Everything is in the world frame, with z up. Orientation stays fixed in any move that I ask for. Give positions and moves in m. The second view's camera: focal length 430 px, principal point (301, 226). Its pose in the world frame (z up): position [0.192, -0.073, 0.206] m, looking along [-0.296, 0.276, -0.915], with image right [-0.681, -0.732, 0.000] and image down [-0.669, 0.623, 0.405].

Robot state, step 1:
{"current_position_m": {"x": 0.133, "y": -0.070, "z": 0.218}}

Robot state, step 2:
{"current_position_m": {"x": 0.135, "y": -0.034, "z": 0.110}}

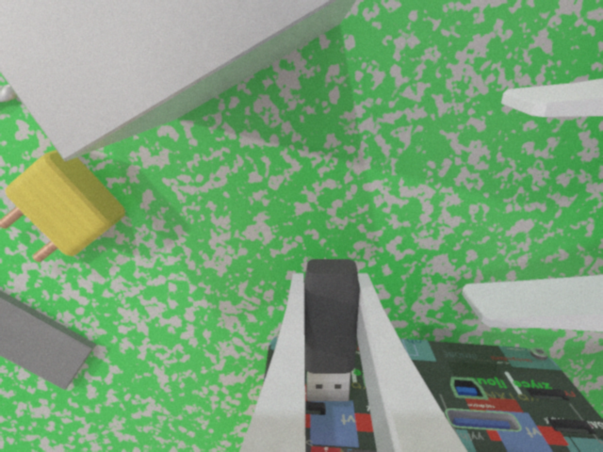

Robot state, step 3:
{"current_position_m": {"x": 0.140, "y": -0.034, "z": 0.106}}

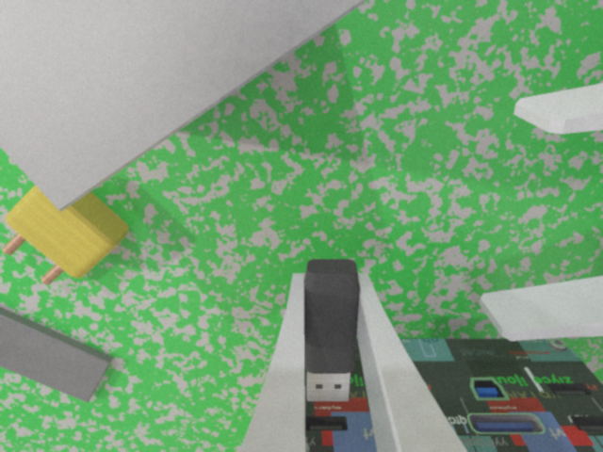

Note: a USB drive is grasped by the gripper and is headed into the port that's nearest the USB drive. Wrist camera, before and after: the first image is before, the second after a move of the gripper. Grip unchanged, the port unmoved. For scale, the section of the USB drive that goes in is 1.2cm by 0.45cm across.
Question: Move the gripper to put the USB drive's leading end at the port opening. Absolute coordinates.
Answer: {"x": 0.132, "y": -0.026, "z": 0.106}
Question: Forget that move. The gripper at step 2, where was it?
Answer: {"x": 0.135, "y": -0.034, "z": 0.110}
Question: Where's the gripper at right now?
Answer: {"x": 0.140, "y": -0.034, "z": 0.106}
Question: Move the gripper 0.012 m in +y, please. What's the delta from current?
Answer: {"x": 0.000, "y": 0.012, "z": 0.000}
